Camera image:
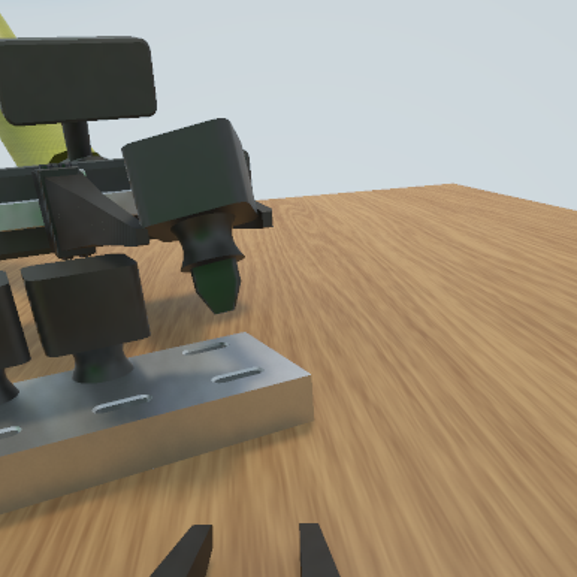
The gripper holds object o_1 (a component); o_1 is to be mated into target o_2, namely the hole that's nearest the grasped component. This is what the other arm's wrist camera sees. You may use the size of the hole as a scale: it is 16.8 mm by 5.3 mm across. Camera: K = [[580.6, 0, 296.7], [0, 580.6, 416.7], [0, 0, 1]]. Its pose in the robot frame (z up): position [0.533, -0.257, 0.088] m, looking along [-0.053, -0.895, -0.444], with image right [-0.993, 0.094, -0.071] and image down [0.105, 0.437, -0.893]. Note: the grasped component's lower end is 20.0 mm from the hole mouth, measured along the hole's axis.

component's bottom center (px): x=224, y=312
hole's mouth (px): x=238, y=374
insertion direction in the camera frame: [0.07, 0.89, 0.44]
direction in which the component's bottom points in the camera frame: [0.23, 0.97, 0.11]
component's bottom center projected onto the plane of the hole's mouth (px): x=232, y=369
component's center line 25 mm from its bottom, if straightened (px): x=214, y=232

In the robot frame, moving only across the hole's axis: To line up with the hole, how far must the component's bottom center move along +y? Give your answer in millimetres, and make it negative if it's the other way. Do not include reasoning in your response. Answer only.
5

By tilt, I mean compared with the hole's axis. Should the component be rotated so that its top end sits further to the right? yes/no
yes

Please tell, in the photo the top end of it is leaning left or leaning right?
left

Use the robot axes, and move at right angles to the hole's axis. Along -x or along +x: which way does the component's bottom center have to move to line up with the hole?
-x

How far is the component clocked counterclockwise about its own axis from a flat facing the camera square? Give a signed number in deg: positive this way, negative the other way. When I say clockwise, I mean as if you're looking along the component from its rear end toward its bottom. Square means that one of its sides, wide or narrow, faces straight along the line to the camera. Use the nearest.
-11

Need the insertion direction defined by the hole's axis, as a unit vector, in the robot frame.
[0.00, 0.00, -1.00]

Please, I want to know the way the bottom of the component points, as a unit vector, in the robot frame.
[-0.13, 0.34, -0.93]

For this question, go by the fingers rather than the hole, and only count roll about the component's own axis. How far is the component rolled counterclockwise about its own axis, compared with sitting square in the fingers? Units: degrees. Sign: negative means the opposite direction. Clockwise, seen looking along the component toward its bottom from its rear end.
-29

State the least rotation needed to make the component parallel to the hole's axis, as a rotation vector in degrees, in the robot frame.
[-20, -8, 0]

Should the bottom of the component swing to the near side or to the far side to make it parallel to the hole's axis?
far side

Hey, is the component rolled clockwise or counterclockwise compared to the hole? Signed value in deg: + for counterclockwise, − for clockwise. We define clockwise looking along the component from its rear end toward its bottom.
-29

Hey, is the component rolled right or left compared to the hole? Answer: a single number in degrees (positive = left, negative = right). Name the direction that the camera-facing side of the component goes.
29

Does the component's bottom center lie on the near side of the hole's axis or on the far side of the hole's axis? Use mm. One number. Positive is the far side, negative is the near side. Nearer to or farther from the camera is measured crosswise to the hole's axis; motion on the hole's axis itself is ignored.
5

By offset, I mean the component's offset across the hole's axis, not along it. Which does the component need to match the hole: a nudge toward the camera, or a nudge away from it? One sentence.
It needs a nudge toward the camera.
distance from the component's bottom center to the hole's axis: 6 mm
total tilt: 22°
